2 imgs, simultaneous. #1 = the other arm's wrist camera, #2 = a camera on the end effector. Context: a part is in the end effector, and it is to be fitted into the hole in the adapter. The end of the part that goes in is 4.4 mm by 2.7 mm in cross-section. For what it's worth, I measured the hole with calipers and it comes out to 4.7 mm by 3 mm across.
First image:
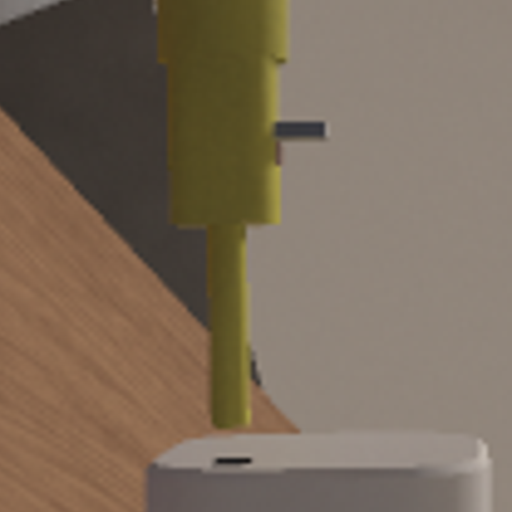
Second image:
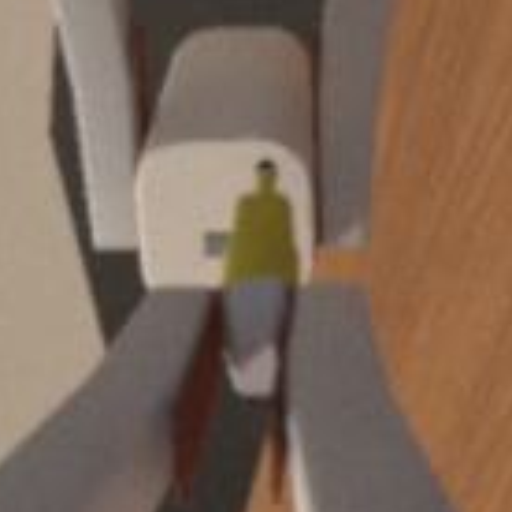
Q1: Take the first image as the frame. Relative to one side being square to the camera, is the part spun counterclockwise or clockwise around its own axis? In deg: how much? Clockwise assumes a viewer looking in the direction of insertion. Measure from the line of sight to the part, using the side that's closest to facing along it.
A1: Unclear from this view: somewhere between 16° clockwise and 23° counterclockwise. I'd look again from closer, or from another side.

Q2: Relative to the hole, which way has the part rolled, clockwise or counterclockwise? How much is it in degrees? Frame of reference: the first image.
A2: Can't tell exactly from this view: probably between 26° clockwise and 5° counterclockwise. I'd look again from closer, or from another side.

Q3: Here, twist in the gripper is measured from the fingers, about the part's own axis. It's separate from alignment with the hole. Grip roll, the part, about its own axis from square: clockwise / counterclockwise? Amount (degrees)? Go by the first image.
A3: Can't tell exactly from this view: somewhere between 6° clockwise and 25° counterclockwise. I'd look again from closer, or from another side.

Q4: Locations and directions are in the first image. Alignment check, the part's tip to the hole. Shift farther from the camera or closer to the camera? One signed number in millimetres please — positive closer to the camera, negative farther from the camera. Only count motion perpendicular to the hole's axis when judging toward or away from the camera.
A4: 0.0

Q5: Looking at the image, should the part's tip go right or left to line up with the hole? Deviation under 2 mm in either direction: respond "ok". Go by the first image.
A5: ok
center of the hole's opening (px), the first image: (231, 461)
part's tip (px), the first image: (230, 425)
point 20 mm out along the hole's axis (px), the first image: (225, 196)
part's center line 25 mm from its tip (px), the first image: (223, 92)
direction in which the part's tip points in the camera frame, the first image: [0.01, 1.00, 0.06]
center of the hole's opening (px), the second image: (266, 174)
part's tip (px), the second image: (266, 181)
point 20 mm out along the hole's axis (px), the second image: (263, 228)
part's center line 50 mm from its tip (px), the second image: (257, 347)
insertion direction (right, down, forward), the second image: [-0.04, -0.35, 0.94]
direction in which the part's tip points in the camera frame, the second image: [-0.04, -0.35, 0.94]
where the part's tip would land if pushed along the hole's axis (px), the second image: (266, 174)
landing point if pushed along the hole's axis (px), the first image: (231, 461)

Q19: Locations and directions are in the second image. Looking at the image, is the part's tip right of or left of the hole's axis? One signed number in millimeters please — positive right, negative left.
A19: 0.0

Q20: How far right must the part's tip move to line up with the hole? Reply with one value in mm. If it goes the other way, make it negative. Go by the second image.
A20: 0.0
